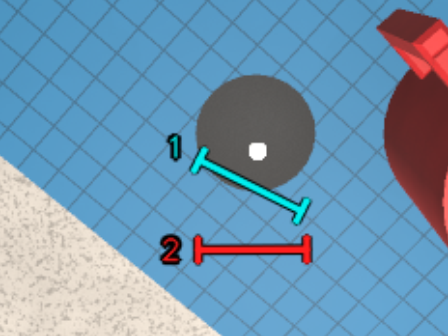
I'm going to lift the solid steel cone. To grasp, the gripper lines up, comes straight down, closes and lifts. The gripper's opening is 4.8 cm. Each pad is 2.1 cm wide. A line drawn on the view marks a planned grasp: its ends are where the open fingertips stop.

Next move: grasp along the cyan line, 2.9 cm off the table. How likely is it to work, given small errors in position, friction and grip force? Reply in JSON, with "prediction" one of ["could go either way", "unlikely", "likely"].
{"prediction": "unlikely"}
